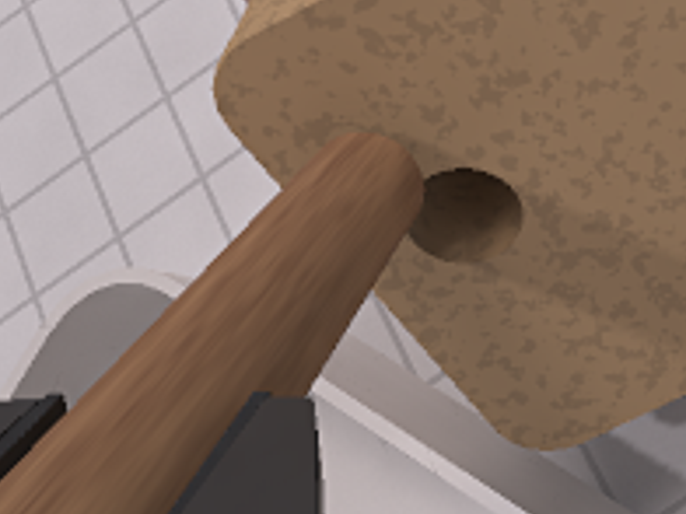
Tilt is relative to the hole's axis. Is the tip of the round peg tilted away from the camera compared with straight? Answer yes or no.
yes

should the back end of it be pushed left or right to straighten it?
right

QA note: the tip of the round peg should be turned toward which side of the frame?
Left

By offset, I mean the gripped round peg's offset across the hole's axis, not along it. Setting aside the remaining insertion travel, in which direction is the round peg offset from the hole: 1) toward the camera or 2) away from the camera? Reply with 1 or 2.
1

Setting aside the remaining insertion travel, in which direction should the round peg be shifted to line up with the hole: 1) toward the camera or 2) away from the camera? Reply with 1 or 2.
2

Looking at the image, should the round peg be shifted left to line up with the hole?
No

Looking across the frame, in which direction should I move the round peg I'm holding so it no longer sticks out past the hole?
To the right.
